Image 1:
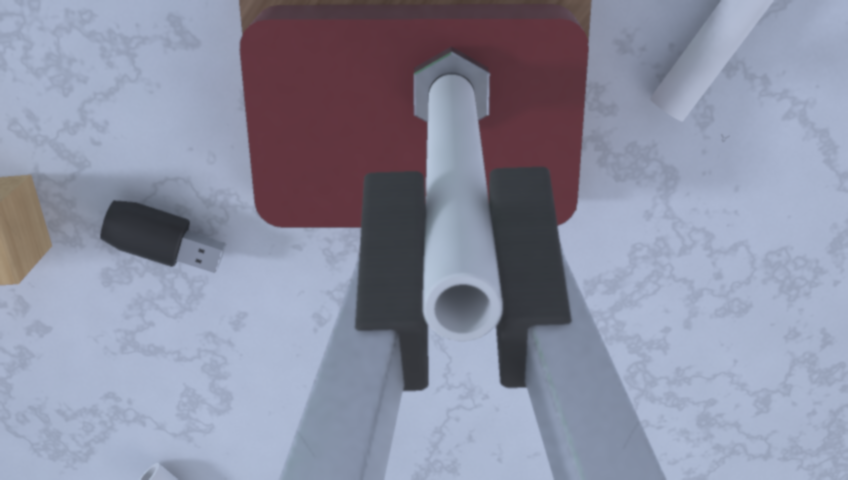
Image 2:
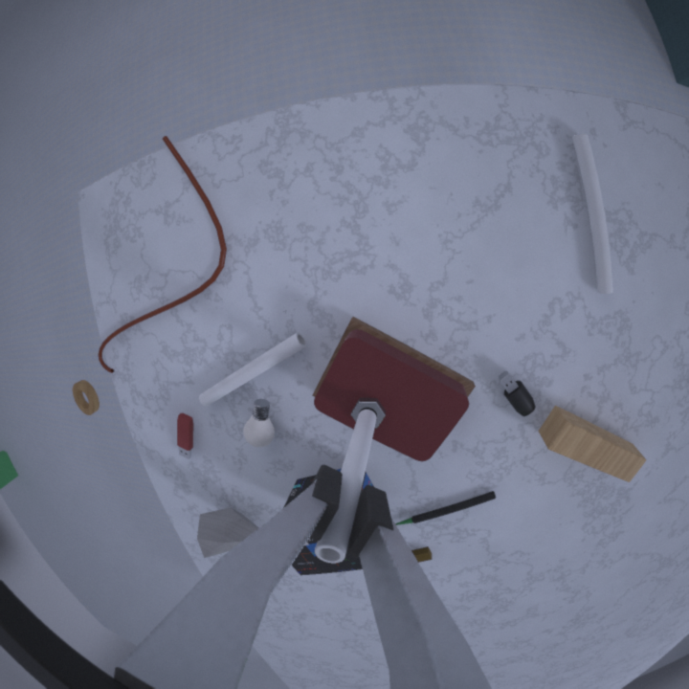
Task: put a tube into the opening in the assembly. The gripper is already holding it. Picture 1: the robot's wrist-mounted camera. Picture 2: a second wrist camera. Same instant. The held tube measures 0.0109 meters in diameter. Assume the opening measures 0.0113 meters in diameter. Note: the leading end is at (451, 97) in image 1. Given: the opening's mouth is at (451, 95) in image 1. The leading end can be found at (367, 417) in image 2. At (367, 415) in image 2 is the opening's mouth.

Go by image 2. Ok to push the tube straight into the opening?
Yes. It's lined up and straight, so slide it straight in.
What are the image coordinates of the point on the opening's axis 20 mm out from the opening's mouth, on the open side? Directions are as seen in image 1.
(452, 120)
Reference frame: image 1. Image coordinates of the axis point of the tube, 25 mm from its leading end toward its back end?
(453, 130)
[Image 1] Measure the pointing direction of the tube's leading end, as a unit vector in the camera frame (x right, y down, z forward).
[0.01, -0.43, 0.90]
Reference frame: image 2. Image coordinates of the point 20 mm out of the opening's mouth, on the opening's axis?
(363, 433)
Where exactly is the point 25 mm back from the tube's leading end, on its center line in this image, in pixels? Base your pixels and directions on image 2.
(361, 440)
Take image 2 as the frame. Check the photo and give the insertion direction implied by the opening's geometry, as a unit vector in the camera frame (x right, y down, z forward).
[0.19, -0.30, 0.94]
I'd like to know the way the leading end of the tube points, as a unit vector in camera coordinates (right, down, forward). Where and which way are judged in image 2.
[0.19, -0.30, 0.94]
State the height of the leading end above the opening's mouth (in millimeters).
2.3
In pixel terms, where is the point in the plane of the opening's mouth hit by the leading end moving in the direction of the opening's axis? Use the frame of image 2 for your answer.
(367, 415)
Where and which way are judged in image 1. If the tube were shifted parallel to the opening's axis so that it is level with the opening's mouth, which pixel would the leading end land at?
(451, 94)
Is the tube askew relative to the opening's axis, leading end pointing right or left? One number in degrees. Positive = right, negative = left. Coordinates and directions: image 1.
0
